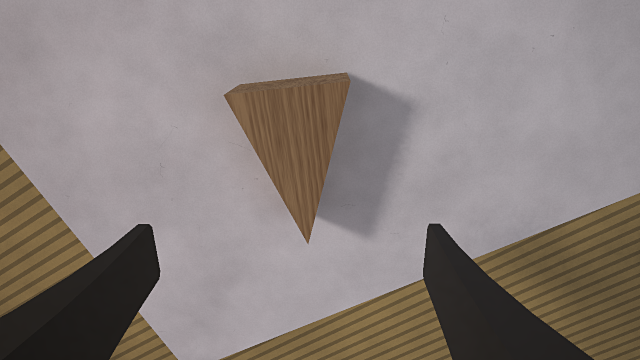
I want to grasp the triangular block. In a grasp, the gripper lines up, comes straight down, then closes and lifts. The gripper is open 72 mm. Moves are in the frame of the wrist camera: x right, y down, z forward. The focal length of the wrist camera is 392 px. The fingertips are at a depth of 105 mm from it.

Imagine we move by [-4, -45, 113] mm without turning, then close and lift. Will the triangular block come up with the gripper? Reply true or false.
true
